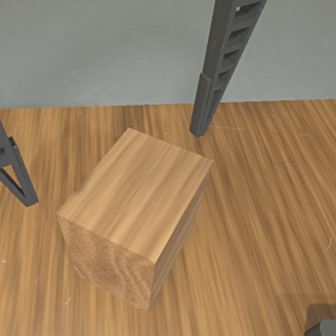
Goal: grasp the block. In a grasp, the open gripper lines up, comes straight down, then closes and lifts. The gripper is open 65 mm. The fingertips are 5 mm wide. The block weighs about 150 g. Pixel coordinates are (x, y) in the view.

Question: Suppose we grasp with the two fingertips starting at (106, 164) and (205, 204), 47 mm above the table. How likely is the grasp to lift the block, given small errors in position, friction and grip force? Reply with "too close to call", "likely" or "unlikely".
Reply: likely
